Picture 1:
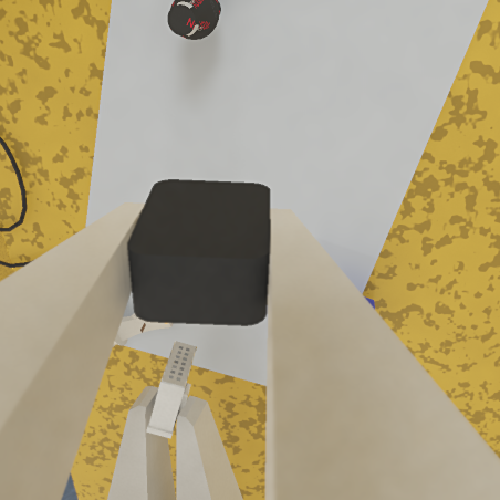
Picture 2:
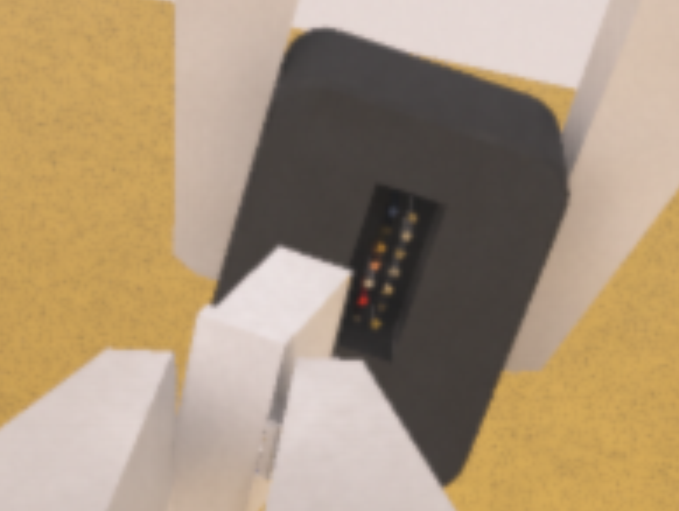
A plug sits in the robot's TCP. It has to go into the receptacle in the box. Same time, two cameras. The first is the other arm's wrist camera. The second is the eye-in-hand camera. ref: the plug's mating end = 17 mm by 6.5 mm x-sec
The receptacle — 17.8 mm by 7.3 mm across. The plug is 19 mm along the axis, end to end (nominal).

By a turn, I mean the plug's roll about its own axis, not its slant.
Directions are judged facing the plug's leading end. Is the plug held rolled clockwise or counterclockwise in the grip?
Counterclockwise

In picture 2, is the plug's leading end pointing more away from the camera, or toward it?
Away
